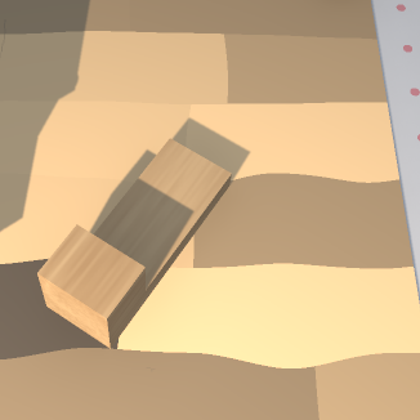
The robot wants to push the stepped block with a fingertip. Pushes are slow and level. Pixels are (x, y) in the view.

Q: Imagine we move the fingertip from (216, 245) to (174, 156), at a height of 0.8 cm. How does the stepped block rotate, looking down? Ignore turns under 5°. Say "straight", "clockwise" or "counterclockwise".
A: counterclockwise
